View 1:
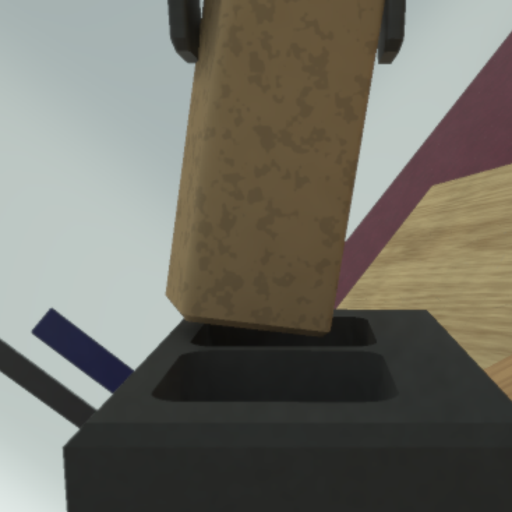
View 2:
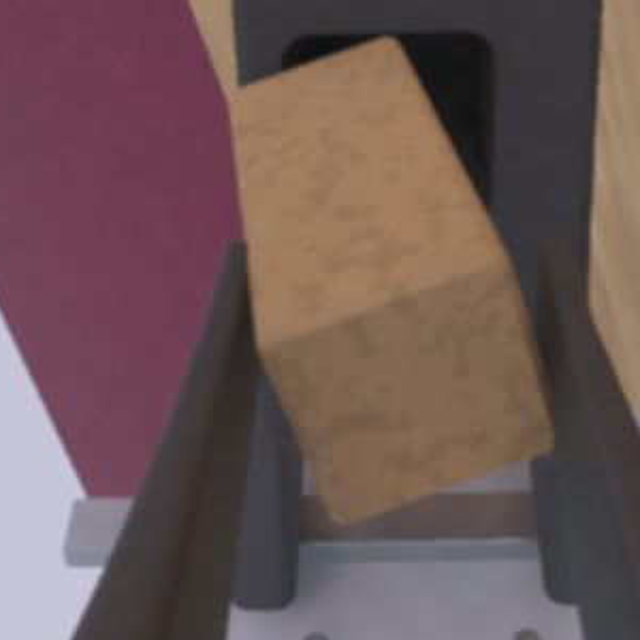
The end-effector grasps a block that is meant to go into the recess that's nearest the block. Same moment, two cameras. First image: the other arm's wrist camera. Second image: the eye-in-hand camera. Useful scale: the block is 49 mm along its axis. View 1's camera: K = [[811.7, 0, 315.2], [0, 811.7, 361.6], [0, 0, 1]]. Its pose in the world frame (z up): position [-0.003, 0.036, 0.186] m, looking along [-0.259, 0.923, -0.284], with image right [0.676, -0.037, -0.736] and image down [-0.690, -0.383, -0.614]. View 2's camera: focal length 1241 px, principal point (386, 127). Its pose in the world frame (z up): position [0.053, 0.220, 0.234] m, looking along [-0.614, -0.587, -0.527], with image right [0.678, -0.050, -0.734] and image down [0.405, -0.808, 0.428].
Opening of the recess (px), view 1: (285, 330)
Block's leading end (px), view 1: (243, 318)
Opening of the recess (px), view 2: (389, 130)
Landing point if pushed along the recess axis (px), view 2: (338, 131)

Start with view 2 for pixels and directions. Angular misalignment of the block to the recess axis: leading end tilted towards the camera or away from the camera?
Away

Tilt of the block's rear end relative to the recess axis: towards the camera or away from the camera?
Towards

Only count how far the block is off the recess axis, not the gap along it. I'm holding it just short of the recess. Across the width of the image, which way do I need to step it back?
To the right.
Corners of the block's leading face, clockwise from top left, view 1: (169, 301), (289, 315), (324, 337), (186, 321)
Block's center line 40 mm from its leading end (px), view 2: (398, 334)

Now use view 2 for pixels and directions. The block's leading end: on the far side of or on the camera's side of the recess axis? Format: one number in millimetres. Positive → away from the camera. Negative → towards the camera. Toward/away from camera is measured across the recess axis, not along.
+0.4

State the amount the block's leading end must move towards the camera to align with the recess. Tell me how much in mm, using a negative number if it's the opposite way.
+0.4
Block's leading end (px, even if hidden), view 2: (337, 138)
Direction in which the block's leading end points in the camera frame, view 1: [-0.16, 0.97, 0.17]
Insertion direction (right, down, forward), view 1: [0.00, 0.98, 0.21]

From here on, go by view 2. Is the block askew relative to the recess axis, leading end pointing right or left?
Left

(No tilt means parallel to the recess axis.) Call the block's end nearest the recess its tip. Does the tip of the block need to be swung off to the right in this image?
Yes.
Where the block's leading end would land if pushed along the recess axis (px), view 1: (243, 330)
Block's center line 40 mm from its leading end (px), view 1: (288, 7)
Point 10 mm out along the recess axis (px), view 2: (390, 172)
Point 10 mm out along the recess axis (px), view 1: (285, 255)

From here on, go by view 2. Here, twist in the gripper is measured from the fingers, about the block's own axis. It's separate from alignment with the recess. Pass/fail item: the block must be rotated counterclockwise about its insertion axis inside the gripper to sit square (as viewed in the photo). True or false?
False

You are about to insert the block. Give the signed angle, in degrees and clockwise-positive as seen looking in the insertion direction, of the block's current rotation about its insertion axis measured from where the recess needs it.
-16°

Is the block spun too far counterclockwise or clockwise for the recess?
Counterclockwise

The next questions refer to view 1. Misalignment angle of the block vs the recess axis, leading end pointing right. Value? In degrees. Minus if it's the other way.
-9

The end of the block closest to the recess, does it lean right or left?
It leans left.
